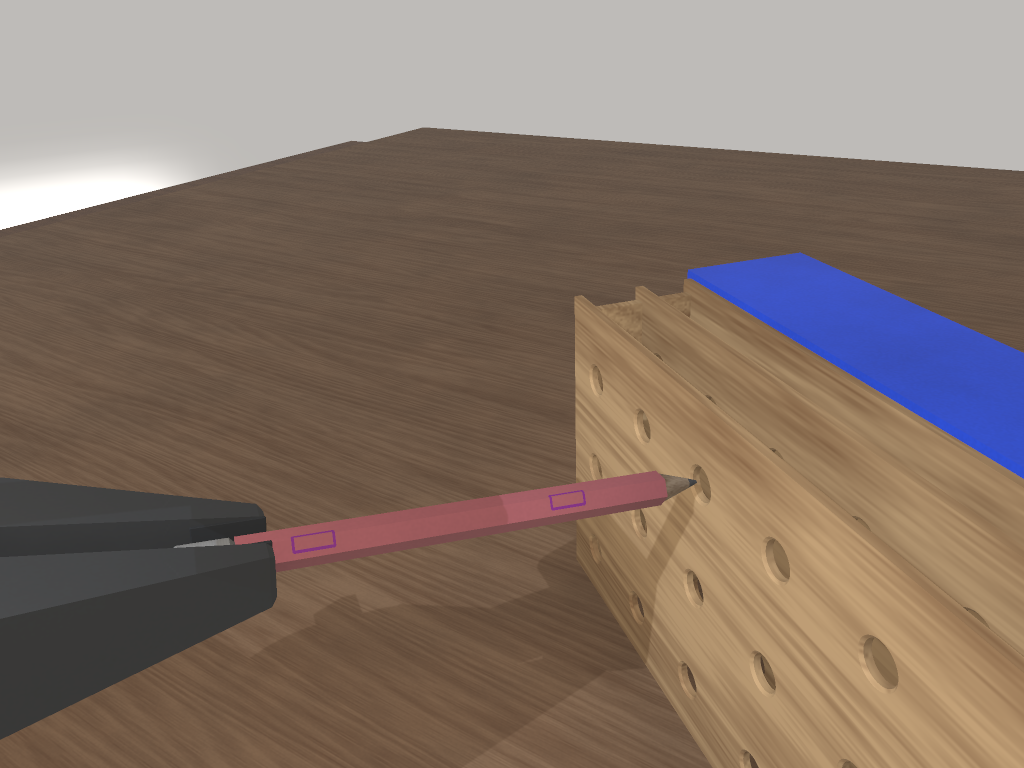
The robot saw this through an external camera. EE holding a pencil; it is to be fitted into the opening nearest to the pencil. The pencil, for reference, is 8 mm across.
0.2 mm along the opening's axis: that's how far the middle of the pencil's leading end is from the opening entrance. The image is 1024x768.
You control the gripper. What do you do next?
Swing the pencil's rear end 3 deg toward the bottom of the picture and 7 deg to the far side, pivoting on its leading end. Move the pencil 0.1 cm toward the bottom of the picture and 0.1 cm to the near side. Then guide it straight in.
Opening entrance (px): (699, 485)
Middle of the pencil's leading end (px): (695, 481)
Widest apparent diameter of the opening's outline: 38 px
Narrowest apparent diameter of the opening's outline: 17 px
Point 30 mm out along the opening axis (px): (581, 512)
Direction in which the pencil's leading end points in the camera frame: [0.93, -0.10, 0.36]
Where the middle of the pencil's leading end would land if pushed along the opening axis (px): (696, 481)
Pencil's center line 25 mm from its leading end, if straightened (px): (598, 503)
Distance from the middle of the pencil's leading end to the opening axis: 0.2 cm
